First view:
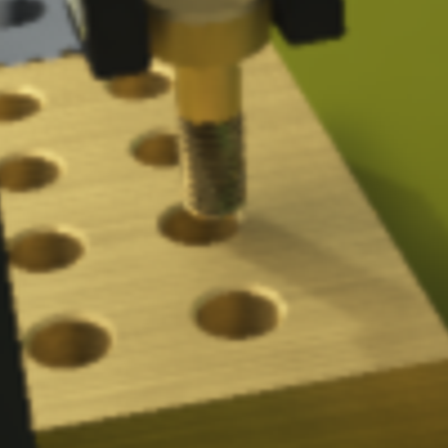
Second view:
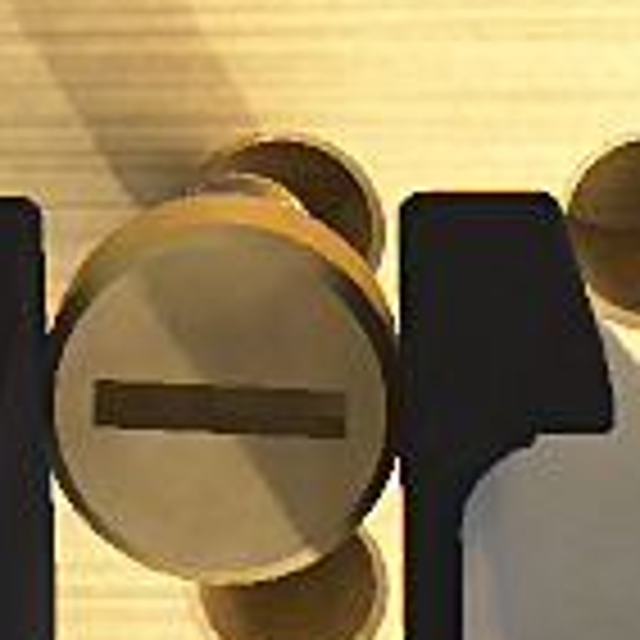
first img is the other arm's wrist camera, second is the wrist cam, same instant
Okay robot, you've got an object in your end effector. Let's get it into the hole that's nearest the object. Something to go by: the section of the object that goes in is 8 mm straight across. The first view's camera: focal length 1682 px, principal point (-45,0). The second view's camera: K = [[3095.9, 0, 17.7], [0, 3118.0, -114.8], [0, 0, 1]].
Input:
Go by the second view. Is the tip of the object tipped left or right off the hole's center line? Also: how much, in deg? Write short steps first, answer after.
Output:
Tip at (240,248)
20 mm back along its center line: (227,348)
If it were straight, that would be at (234,377)
The difference has a component of 7.6 px left
At about 22.73 px/mm, that's 7.6 / 22.73 = 0.3 mm
Its tail end leans asin(0.3 / 20) = 1° that way, so its tip points right
Final answer: 1 degree right

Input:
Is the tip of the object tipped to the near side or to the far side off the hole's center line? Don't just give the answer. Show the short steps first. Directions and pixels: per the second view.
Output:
If it were straight, the object would be seen about 16° from end-on
It's seen about 13° from end-on
Its tail end leans 16 - 13 = 3° to the near side, so its tip points to the far side
Final answer: Far side

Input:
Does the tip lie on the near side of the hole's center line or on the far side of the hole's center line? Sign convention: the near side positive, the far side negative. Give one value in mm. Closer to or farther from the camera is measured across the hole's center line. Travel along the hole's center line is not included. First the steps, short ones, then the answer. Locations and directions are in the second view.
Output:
The second view: tip at (240,248), hole at (281,232)
The first view: tip at (214,201), hole at (200,221)
Let g be the gap along the axis, d the offset away from the second view's camera, and s the offset to the right in the second view
s ≈ -2.0 mm
In the second view it looks 0.8 mm out along the axis: 0.28 g + 0.96 d + 0.02 s = 0.8
In the first view it looks 2.4 mm out along the axis: 0.84 g + 0.53 d - 0.07 s = 2.4
Solving: g = 2.6 mm, d = 0.1 mm
Final answer: -0.1
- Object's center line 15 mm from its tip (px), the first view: (208,96)
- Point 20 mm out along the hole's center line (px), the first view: (186,77)
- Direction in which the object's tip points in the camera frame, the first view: [0.12, 0.88, 0.47]
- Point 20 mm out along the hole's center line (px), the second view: (280,357)
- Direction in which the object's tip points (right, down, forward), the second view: [0.10, -0.10, 0.99]
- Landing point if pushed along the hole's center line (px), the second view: (241,234)
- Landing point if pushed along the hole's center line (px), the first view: (216,218)

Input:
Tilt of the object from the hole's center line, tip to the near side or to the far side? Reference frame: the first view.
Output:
Far side

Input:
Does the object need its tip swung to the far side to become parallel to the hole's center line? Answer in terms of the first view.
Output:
No
